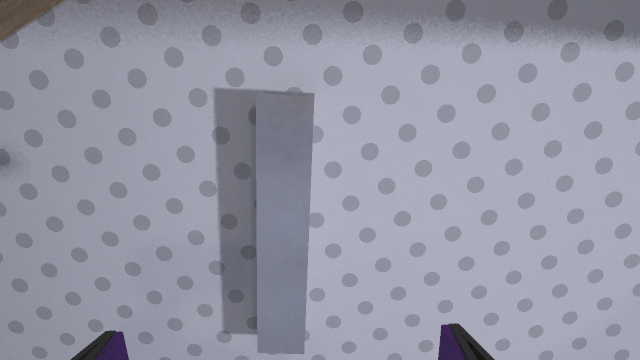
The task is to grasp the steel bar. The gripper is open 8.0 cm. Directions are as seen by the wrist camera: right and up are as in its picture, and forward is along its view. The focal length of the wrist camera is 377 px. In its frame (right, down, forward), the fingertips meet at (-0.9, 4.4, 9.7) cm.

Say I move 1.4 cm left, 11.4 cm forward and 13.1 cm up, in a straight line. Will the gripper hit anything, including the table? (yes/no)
no

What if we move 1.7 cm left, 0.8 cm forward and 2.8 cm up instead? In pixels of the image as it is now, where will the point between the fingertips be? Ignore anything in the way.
(224, 235)

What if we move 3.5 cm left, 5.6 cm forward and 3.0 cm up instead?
(210, 213)

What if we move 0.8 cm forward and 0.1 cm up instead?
(286, 330)
